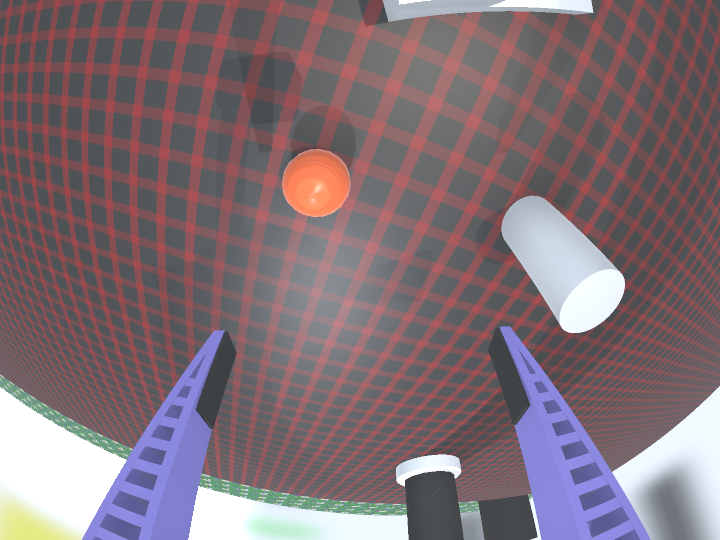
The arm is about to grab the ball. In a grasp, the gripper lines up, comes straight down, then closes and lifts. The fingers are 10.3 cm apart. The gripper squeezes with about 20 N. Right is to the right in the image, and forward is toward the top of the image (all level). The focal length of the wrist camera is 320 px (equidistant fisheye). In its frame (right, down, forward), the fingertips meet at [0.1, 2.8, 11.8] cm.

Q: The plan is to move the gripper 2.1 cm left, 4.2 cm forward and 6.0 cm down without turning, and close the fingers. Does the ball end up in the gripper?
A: Yes

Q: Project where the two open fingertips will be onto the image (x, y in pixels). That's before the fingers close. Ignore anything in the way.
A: [214, 189] and [427, 181]

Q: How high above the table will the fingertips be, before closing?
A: 1.4 cm
